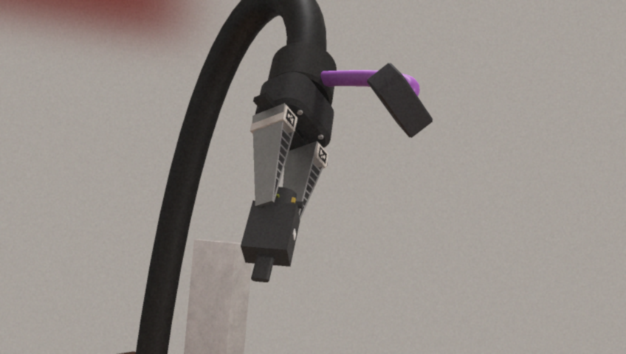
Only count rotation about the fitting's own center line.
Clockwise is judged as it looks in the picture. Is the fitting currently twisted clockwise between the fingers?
yes
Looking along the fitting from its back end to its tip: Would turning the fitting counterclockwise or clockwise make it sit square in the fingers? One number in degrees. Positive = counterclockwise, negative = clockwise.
-27.3
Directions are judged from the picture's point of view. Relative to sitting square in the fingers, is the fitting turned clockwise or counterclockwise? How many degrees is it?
clockwise, 27.3°
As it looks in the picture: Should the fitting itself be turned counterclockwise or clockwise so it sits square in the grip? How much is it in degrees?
counterclockwise, 27.3°
